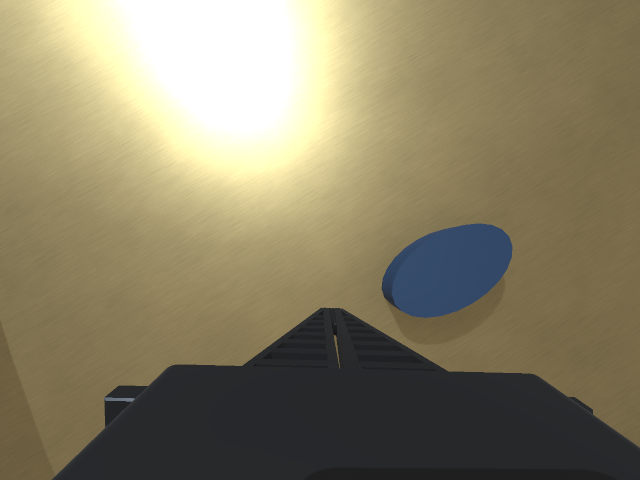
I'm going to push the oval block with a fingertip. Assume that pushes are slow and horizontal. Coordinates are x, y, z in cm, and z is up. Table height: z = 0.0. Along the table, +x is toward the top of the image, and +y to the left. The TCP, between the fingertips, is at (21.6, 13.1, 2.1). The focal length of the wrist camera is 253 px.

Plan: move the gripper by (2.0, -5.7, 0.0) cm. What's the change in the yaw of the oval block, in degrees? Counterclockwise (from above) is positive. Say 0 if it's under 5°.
0

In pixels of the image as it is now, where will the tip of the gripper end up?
(418, 281)

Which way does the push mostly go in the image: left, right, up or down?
right
